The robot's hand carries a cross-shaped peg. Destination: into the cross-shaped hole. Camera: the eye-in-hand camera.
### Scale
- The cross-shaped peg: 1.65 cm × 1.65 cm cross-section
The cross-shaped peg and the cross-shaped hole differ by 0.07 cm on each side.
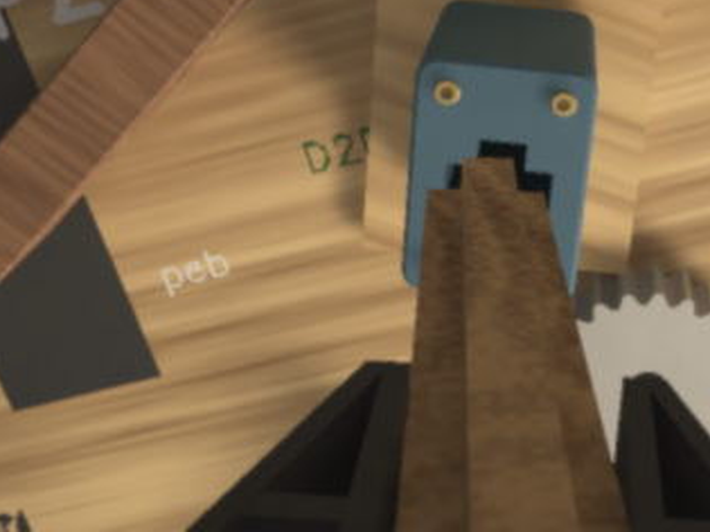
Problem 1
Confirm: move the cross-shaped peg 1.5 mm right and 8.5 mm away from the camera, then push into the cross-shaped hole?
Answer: Not yet. Tilt the cross-shaped peg's rear end 5° left and 9° away from the camera, pivoting on its tip. Then make that move, and slide it straight in.
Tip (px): (484, 214)
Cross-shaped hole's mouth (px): (497, 190)
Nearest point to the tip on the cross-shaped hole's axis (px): (485, 268)
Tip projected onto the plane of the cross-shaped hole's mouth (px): (496, 143)
